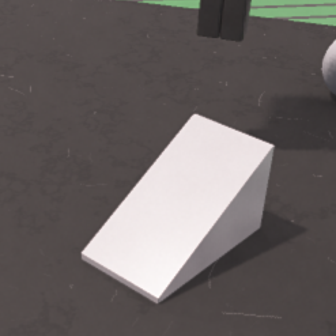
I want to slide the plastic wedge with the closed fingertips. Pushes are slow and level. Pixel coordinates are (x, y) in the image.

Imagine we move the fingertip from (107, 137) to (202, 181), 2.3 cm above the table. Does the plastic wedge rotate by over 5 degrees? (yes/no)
yes

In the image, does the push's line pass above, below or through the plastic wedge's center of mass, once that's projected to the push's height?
Above it

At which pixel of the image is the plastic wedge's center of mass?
(191, 205)

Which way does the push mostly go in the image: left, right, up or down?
right
